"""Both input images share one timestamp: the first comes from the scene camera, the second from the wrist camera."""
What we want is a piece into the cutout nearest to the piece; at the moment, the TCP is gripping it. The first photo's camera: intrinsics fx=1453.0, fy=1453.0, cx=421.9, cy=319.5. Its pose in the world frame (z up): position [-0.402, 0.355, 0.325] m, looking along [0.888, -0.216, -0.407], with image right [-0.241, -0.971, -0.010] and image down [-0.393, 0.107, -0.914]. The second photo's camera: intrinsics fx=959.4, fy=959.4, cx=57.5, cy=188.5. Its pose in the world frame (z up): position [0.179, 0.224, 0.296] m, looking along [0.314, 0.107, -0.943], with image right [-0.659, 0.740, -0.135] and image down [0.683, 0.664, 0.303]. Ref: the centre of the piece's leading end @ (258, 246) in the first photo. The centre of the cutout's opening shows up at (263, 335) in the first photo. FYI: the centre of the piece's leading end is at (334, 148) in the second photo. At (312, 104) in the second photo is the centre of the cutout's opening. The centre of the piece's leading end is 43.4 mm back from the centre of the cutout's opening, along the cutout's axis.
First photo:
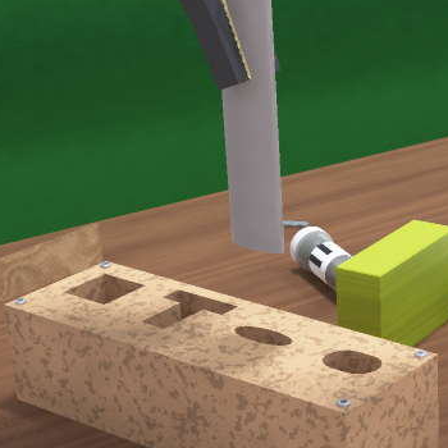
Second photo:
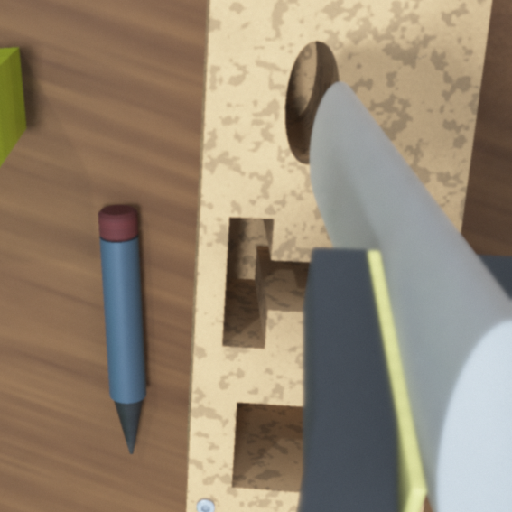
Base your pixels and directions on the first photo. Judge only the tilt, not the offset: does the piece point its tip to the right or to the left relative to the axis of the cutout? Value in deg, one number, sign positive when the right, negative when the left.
0
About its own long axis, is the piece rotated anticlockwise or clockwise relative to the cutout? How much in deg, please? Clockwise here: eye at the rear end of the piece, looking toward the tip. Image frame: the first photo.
0°
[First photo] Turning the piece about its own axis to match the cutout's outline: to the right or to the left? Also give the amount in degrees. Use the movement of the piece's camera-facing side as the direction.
0°
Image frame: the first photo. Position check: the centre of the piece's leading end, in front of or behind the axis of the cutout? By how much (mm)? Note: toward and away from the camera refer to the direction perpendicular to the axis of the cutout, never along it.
0.1 mm behind
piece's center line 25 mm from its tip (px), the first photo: (254, 192)
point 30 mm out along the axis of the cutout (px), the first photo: (259, 274)
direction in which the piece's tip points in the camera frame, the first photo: [0.01, 0.91, 0.41]
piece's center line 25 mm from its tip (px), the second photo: (353, 184)
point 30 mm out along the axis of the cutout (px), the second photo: (327, 133)
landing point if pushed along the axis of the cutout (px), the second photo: (311, 104)
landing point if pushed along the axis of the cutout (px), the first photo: (263, 335)
